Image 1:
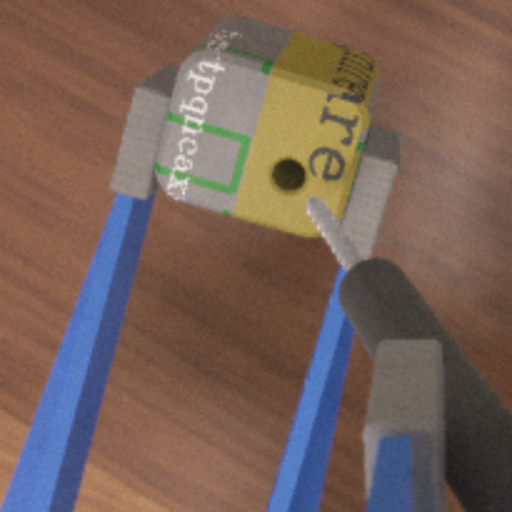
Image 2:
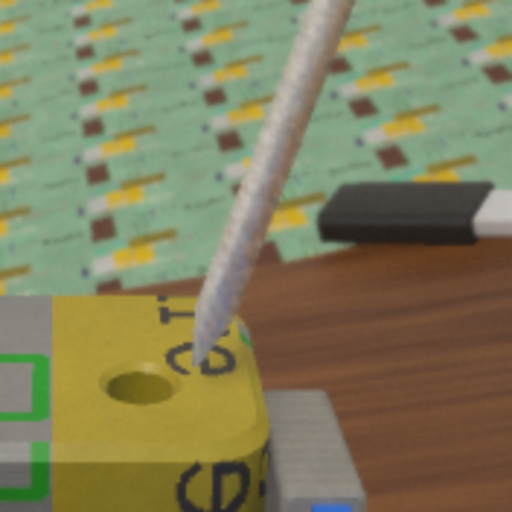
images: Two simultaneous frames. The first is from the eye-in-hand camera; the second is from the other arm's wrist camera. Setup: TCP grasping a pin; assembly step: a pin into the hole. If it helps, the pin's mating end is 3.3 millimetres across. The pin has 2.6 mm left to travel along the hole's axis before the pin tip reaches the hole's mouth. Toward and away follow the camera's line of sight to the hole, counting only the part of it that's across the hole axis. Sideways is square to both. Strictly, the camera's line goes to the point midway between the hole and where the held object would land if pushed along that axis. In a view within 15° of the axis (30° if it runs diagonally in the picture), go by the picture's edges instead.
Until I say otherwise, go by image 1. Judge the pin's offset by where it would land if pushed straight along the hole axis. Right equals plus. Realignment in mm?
-4.5 mm

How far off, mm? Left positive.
-4.5 mm

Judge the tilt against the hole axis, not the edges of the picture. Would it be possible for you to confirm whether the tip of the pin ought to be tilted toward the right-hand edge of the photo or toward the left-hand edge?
It ought to be tilted toward the right-hand edge.

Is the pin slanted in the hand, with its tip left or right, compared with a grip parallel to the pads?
left

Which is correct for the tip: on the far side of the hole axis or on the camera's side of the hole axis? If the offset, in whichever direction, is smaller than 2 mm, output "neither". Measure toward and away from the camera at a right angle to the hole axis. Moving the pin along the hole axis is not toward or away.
neither
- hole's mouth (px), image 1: (288, 176)
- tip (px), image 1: (309, 197)
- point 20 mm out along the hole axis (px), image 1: (271, 217)
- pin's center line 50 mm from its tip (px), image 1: (389, 315)
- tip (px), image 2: (194, 366)
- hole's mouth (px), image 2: (139, 382)
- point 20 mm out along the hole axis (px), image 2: (145, 161)
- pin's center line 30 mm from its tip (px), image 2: (324, 23)
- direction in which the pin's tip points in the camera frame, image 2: [-0.31, 0.91, 0.28]
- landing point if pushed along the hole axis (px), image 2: (193, 393)
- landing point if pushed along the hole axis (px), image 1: (311, 192)

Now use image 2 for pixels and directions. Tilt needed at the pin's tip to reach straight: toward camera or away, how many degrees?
Away, 7°
